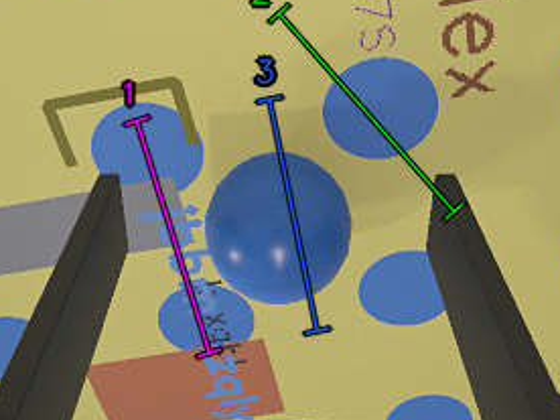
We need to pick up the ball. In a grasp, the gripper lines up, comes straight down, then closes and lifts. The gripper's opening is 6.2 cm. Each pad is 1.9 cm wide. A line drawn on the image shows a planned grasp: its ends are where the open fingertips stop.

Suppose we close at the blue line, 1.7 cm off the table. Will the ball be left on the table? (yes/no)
no
